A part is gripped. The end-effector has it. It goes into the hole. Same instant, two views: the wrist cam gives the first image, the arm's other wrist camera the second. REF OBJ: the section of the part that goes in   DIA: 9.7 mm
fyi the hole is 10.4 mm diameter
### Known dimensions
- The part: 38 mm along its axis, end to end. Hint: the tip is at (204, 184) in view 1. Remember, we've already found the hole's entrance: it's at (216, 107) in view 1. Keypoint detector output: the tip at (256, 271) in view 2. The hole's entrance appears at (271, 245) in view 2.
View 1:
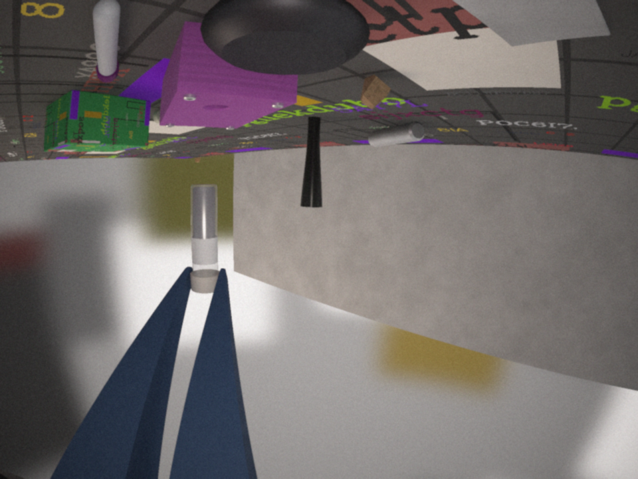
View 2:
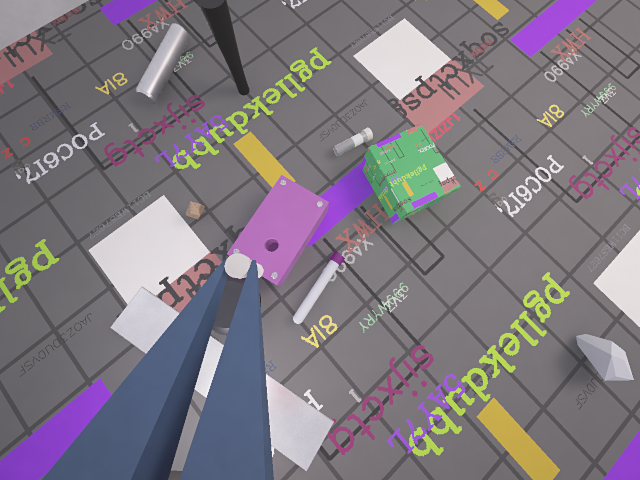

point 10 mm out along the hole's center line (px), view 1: (215, 130)
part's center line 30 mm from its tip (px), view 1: (205, 266)
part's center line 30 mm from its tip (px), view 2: (242, 267)
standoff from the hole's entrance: 32.5 mm
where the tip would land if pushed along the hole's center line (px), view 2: (266, 273)
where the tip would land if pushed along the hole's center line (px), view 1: (207, 94)
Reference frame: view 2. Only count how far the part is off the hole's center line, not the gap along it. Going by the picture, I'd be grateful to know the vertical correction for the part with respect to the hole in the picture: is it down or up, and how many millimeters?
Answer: Up, 22.4 mm
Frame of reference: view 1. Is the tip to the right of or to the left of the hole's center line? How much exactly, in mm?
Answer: left, 3.9 mm
